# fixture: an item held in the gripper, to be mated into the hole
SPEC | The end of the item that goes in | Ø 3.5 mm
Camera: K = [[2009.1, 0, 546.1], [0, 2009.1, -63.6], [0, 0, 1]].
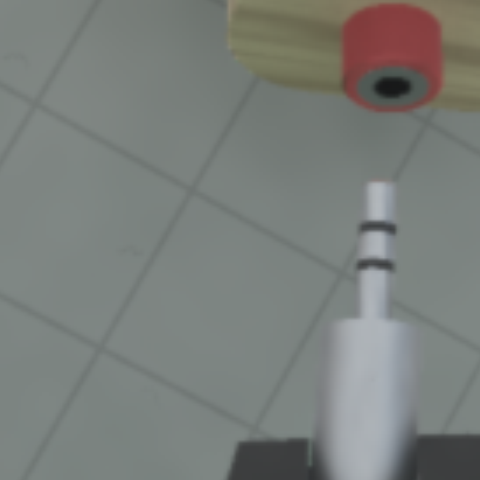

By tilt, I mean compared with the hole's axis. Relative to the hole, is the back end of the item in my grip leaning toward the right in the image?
No
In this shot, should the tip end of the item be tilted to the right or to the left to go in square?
It should be tilted to the left.
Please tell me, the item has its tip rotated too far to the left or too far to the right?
Too far to the right.
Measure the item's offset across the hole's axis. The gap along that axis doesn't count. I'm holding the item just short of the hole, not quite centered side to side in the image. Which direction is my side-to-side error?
Leftward.
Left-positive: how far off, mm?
1.3 mm
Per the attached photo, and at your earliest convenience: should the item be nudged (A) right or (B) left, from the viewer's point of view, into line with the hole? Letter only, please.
A
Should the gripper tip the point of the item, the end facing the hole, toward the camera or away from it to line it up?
Away from it
